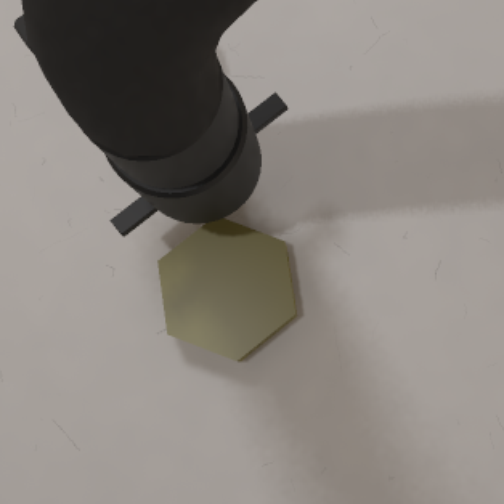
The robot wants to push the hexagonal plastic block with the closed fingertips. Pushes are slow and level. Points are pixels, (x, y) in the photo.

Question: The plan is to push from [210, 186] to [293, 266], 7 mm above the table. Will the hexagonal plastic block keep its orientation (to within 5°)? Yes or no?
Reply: No
